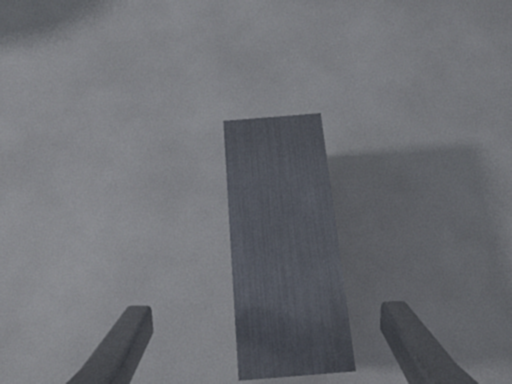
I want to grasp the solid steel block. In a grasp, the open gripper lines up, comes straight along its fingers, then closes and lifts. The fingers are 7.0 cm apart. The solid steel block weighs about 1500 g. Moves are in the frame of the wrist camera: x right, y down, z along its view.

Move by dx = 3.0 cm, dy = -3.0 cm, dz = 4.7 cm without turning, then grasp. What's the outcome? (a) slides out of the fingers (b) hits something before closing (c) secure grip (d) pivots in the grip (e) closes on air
b
